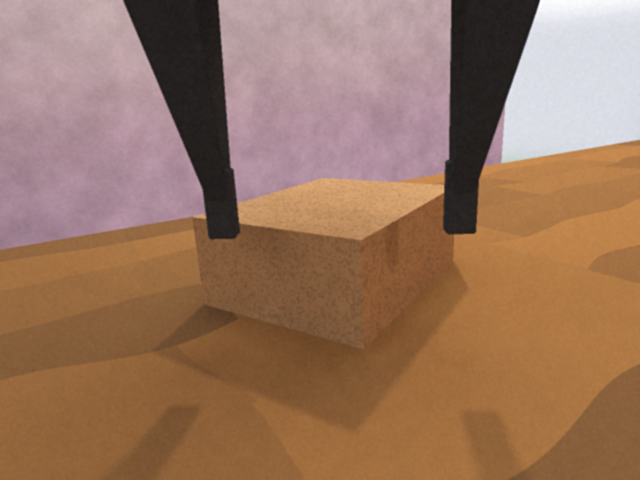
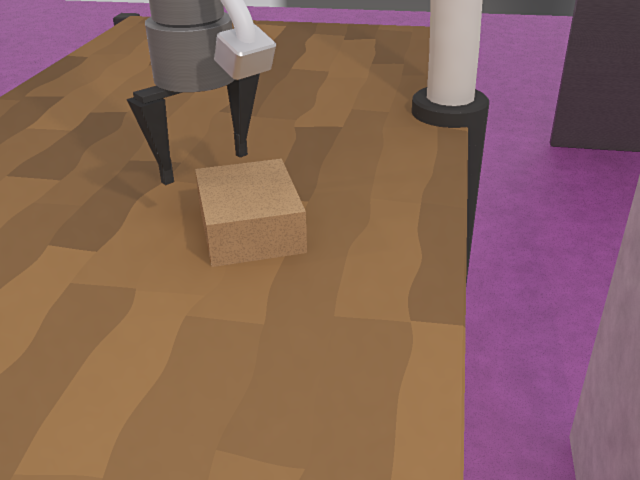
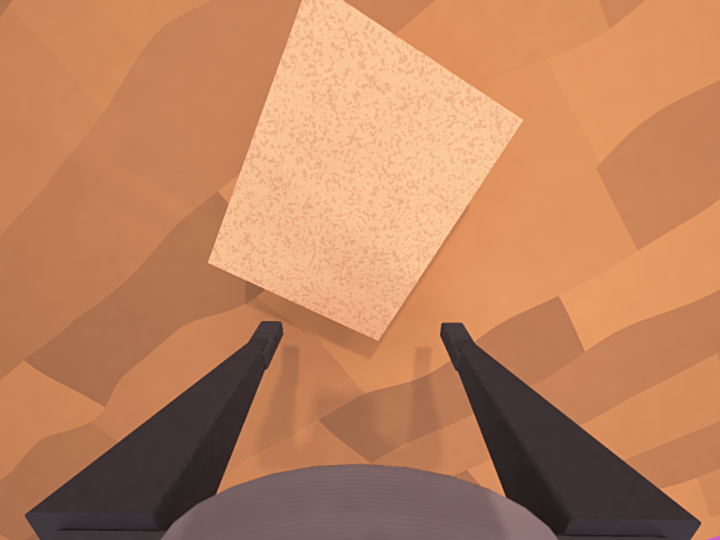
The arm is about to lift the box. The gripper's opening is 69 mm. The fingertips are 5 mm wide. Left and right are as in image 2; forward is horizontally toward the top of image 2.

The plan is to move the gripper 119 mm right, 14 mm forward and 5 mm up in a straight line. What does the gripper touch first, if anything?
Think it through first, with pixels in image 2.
Path of the gripper's tip: [206, 168] to [339, 154]
Height above the table: 40 mm to 45 mm
Nothing is in the way.
Answer: Nothing
